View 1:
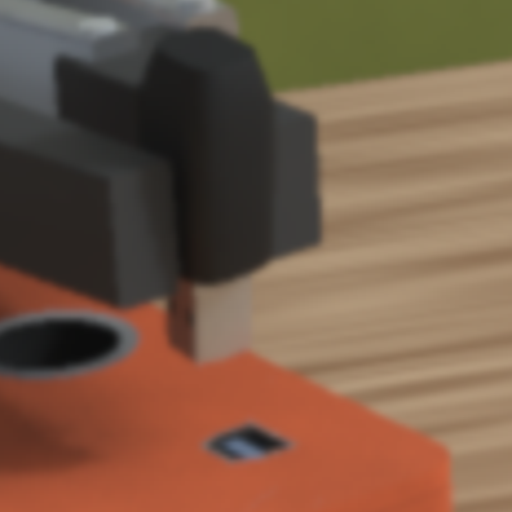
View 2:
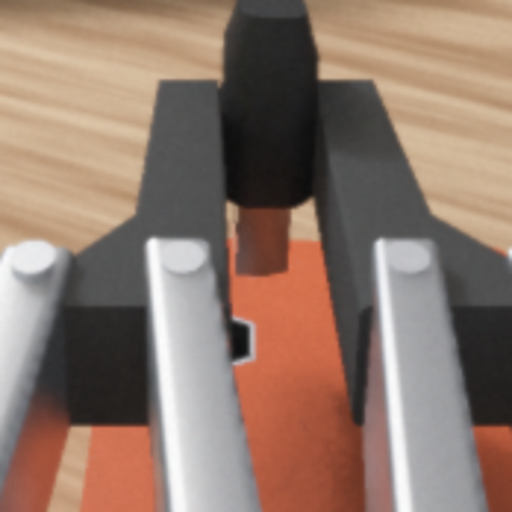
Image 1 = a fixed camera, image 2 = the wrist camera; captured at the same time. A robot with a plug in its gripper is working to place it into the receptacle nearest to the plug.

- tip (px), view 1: (205, 346)
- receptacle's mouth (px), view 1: (244, 444)
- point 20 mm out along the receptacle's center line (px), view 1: (234, 288)
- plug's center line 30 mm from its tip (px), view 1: (205, 112)
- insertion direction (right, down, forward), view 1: [0.07, 0.87, 0.48]
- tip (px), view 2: (259, 260)
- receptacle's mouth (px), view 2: (223, 340)
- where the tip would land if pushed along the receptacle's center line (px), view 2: (257, 339)
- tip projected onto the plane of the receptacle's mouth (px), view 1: (213, 456)
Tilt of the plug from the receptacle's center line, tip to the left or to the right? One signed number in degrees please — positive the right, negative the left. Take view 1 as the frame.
-3
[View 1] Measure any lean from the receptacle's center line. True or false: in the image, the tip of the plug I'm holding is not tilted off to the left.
False
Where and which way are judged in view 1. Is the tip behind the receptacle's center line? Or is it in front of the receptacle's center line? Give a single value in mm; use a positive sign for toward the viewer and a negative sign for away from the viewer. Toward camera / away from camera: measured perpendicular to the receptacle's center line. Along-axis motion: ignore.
+3
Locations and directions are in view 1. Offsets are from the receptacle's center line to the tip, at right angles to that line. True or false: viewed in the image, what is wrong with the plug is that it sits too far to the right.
False
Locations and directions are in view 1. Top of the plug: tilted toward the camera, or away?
Toward
